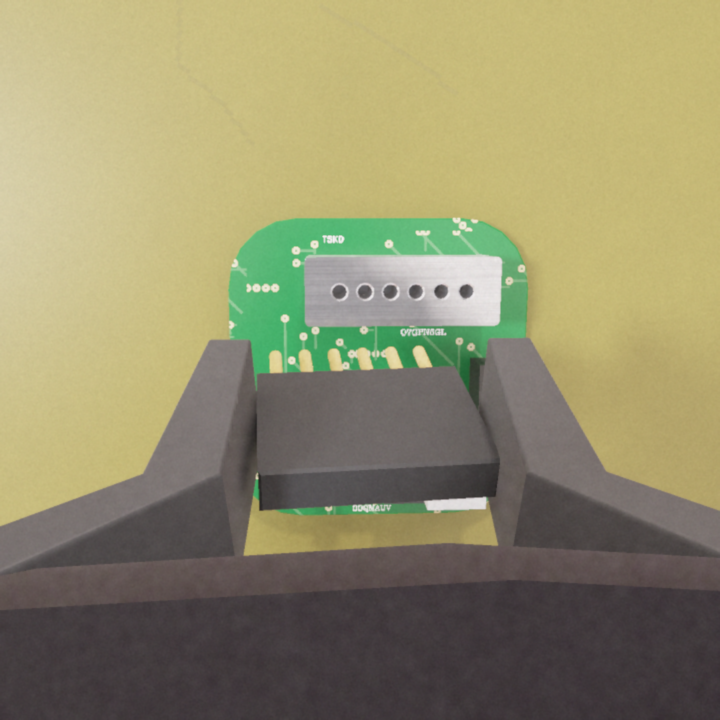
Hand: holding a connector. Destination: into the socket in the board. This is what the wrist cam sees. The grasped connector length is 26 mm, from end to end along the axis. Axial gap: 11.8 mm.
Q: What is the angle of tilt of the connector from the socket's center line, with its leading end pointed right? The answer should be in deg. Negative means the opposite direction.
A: -4.3
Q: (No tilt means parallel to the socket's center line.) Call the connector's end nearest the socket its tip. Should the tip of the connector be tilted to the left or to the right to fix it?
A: The tip should be tilted to the right.
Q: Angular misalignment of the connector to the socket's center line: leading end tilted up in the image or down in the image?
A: Up
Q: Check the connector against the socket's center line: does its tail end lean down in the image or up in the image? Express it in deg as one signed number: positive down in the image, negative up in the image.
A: 18.1
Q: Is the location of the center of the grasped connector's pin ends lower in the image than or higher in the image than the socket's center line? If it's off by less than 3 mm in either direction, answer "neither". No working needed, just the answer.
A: Lower
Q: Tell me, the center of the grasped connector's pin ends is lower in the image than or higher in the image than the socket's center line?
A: Lower
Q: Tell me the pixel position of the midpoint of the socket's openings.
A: [403, 291]
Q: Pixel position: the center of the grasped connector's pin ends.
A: [347, 353]
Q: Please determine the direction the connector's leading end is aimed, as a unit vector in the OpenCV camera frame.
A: [-0.12, -0.48, 0.87]
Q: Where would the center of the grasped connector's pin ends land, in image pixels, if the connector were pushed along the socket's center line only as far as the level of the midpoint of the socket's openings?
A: [343, 338]
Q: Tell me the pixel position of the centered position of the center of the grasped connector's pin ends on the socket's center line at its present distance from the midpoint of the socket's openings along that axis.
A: [415, 300]
